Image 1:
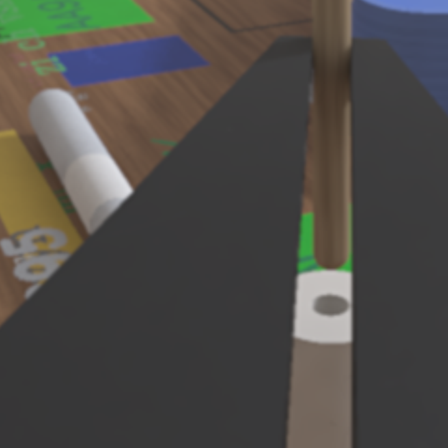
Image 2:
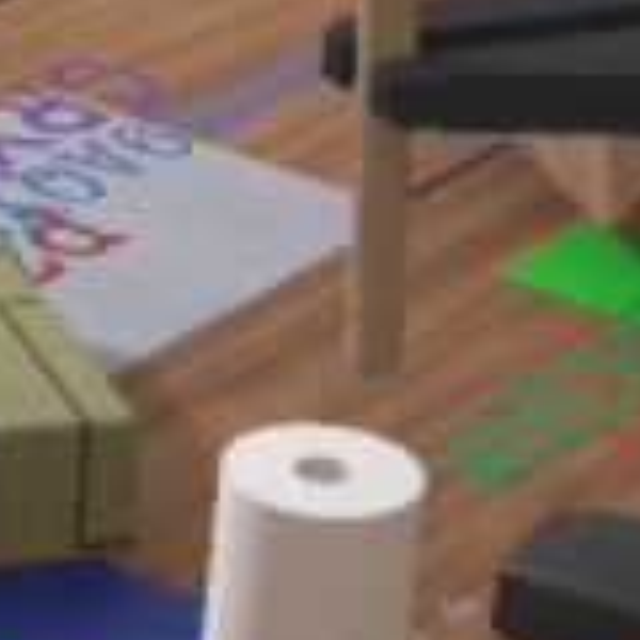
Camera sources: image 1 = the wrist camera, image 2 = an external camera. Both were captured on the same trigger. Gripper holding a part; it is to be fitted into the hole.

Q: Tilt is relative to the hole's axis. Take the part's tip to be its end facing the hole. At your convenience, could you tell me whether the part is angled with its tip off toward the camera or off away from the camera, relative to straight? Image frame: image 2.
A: Away
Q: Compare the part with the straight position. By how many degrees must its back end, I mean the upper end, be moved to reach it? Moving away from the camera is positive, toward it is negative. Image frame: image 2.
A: +4.2°
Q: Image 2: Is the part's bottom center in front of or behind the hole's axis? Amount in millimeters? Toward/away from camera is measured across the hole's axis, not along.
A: 2.2 mm behind
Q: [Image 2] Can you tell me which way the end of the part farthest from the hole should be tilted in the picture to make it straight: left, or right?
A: Right
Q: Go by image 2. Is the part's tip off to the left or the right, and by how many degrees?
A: The right, 4.0°
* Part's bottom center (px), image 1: (331, 268)
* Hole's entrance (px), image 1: (330, 305)
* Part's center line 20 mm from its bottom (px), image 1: (331, 125)
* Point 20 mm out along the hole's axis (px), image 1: (333, 176)
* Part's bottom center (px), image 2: (374, 376)
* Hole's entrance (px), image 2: (323, 470)
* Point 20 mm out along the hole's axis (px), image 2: (346, 258)
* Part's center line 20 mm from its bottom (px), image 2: (381, 166)
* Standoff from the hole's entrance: 8.4 mm
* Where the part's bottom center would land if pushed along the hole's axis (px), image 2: (364, 463)
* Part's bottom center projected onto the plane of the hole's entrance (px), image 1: (329, 322)
